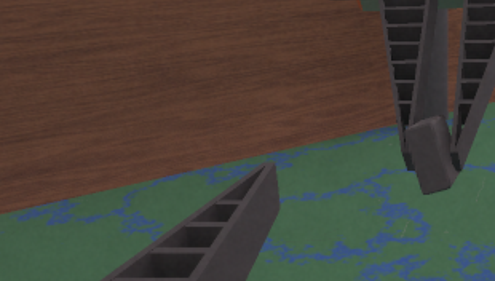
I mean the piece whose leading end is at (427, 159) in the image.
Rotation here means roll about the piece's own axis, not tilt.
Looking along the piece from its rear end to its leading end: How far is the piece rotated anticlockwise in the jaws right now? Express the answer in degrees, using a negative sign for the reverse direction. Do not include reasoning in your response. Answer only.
-16
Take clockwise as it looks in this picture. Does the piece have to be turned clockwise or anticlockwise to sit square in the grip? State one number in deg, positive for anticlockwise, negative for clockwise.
-16
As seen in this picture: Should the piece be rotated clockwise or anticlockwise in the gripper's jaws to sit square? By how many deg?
16 deg clockwise
